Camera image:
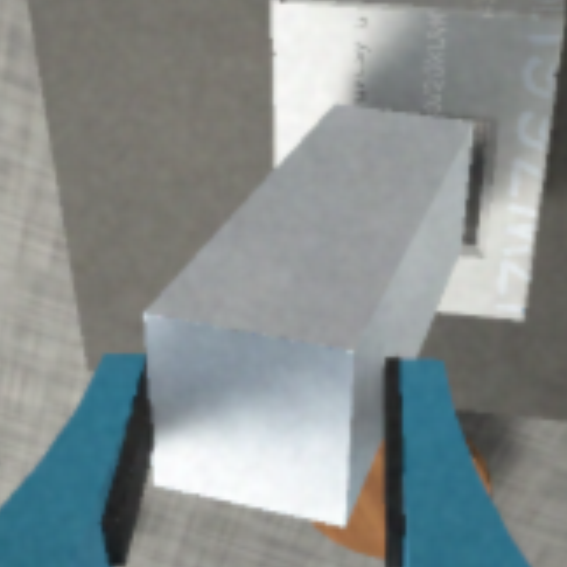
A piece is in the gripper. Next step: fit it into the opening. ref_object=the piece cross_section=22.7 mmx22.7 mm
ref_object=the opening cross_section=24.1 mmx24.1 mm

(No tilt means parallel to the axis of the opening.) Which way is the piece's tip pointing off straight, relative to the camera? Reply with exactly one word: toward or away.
away
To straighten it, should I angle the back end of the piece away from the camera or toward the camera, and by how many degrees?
Away from the camera, 6 degrees
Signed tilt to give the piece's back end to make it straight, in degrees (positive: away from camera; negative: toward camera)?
+6°
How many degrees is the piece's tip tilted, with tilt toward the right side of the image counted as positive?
8°
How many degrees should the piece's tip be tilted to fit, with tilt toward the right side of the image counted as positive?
-8°
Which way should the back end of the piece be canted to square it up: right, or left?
It should be canted right.
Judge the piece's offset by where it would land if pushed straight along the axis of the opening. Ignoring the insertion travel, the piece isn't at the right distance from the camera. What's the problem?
It's too close to the camera.
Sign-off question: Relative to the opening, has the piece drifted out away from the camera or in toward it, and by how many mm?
In toward the camera, 4 mm
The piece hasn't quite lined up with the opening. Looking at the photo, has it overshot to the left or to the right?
It has overshot to the left.
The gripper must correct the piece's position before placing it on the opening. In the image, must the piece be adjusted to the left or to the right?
To the right
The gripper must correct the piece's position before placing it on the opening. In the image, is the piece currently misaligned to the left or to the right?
To the left
